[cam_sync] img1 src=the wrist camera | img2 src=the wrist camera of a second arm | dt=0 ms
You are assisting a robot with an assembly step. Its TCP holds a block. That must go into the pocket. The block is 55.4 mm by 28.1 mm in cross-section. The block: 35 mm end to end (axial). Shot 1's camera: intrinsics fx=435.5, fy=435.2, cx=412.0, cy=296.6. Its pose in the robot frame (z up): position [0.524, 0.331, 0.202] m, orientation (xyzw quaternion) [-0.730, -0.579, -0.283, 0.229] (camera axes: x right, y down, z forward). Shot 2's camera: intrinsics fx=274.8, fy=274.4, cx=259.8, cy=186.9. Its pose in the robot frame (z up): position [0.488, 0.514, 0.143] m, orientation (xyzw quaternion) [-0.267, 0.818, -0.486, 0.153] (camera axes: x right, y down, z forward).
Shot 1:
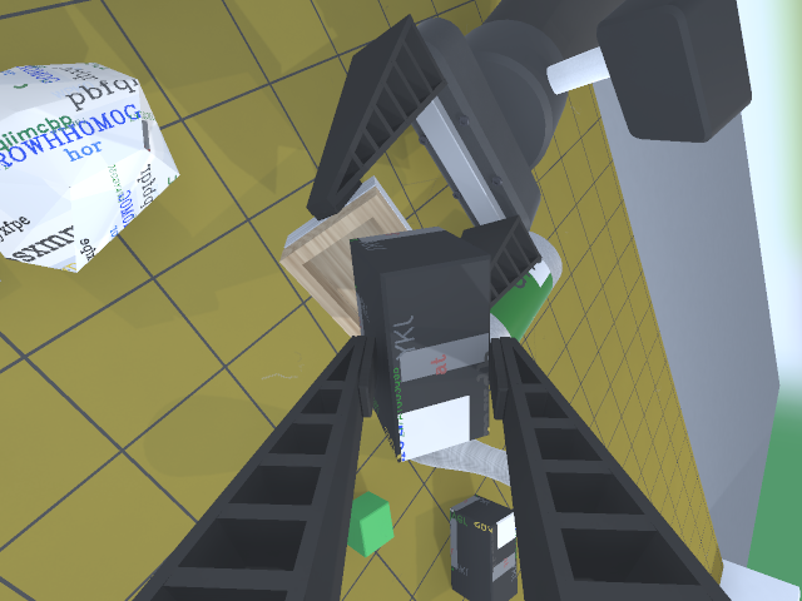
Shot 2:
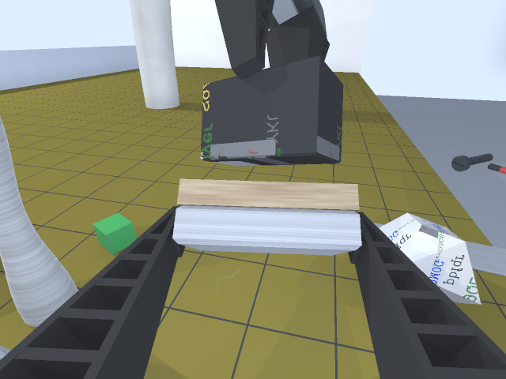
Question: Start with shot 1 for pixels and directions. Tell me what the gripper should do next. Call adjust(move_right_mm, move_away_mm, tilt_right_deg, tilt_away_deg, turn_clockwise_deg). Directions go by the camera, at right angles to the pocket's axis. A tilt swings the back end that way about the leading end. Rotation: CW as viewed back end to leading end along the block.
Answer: adjust(-4.3, 2.3, -14, 8, -31)
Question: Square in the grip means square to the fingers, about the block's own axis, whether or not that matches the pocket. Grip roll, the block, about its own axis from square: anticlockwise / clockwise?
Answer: anticlockwise
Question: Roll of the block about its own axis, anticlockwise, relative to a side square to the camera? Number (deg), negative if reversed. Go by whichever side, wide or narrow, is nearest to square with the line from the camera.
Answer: -31
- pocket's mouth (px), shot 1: x=385, y=300
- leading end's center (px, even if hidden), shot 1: x=400, y=314
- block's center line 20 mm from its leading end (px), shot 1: x=422, y=340
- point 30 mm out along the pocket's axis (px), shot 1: x=392, y=351
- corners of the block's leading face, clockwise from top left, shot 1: x=352, y=241, x=434, y=228, x=440, y=374, x=370, y=392
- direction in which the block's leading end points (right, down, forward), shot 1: [-0.33, -0.35, 0.88]
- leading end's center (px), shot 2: x=268, y=161
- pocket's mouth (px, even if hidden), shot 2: x=267, y=195
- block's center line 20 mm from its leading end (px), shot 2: x=270, y=116
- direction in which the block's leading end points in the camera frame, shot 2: [-0.04, 1.00, -0.02]
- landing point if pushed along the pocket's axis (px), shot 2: x=267, y=192
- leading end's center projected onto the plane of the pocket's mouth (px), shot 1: x=397, y=293
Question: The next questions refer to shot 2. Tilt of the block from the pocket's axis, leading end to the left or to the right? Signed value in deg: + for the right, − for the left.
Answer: 0
